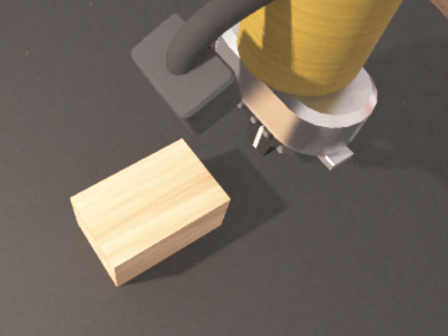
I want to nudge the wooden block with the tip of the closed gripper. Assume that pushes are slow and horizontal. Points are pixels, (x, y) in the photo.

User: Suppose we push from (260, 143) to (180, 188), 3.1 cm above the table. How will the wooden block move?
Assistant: It slides along with almost no turn.
